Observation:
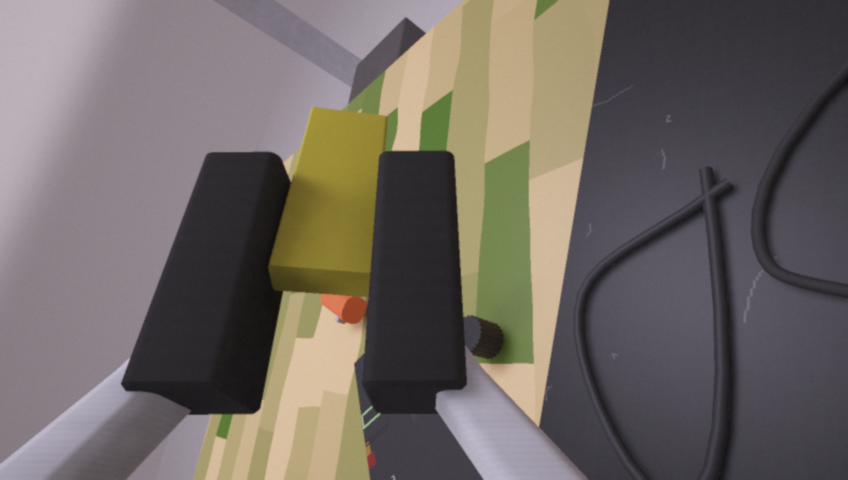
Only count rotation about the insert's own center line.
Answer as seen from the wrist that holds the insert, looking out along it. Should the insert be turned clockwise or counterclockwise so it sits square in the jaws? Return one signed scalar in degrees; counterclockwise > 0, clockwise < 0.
9
